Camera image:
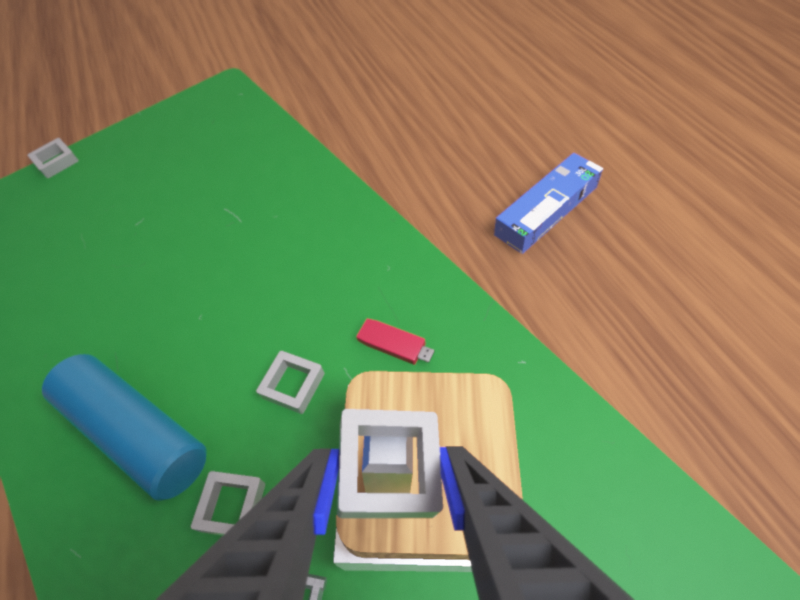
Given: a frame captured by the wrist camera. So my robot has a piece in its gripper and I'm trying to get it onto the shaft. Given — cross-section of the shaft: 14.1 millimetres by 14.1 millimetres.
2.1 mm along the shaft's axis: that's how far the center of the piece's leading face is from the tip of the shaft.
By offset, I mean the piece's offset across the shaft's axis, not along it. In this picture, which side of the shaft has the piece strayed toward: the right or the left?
It has strayed toward the left.
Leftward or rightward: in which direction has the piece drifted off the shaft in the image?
Leftward
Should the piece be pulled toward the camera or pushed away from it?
pushed
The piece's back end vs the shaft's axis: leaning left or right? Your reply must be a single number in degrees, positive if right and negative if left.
9
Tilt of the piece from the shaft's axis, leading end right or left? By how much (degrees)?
9° left
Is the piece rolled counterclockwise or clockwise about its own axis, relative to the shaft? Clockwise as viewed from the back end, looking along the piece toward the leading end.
Counterclockwise
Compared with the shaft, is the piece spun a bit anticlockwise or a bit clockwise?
anticlockwise
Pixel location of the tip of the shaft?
(388, 445)
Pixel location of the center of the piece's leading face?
(386, 467)
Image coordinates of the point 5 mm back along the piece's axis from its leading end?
(389, 462)
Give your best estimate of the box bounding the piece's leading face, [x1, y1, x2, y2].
[336, 420, 435, 518]
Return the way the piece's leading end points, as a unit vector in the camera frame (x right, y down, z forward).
[-0.16, 0.54, 0.83]
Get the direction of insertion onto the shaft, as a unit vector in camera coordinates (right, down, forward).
[-0.01, 0.54, 0.84]
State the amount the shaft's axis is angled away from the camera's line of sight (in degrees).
17
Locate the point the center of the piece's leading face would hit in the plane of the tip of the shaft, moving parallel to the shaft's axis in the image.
(386, 469)
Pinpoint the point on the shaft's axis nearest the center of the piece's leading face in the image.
(388, 443)
